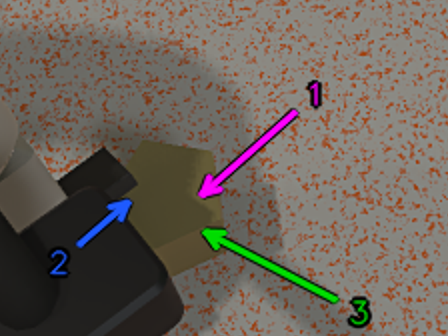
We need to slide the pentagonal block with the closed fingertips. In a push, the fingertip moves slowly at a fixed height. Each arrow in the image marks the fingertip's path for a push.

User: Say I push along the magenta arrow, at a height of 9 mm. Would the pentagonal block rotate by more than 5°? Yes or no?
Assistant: No
